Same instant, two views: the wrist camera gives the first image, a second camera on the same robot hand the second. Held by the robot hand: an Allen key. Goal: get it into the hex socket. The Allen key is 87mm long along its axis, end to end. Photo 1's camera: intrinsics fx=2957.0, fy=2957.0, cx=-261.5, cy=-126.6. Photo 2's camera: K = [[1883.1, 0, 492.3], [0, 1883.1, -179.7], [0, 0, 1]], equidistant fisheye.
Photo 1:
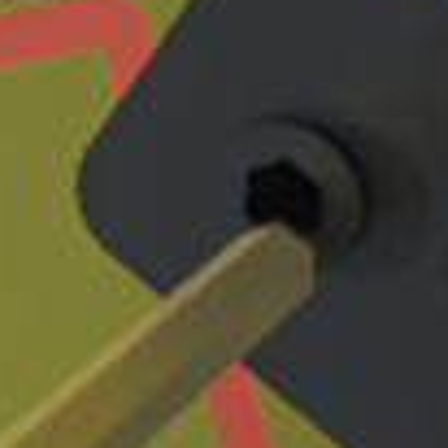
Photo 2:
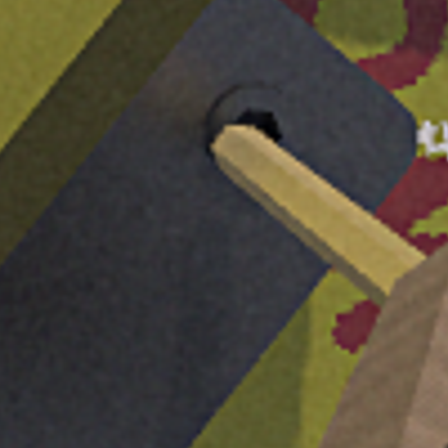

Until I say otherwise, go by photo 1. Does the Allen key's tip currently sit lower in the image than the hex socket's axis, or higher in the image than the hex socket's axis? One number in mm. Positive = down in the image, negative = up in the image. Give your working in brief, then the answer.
Tip at [278, 262], hex socket at [283, 201]
Gap along the axis ≈ 2.9 mm
Pushed straight in, it lands at [296, 247]
Its miss has a component of 42.8 px down in the image
Scale that way ≈ 16.53 px/mm
Offset = 42.8 / 16.53 = 2.6 mm
So: 2.6

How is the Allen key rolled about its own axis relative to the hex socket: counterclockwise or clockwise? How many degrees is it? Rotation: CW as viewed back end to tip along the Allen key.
1 degree counterclockwise

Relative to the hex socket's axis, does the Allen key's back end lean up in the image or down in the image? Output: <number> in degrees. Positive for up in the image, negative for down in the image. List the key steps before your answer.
Tip at [278, 262]
20 mm back along its center line: [136, 385]
If it were straight, that would be at [136, 383]
The difference has a component of 1.8 px down in the image
At about 18.36 px/mm, that's 1.8 / 18.36 = 0.1 mm
Its back end leans asin(0.1 / 20) = 0° that way
So: 0
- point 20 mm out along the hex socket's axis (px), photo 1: [143, 314]
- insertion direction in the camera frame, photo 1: [0.51, -0.20, 0.83]
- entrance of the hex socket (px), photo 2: [255, 134]
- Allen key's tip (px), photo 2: [236, 147]
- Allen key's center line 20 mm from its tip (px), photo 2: [302, 201]
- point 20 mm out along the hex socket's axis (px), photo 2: [323, 184]
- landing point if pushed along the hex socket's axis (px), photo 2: [227, 140]

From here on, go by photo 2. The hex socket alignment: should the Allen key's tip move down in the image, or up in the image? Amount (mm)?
0.4 mm up
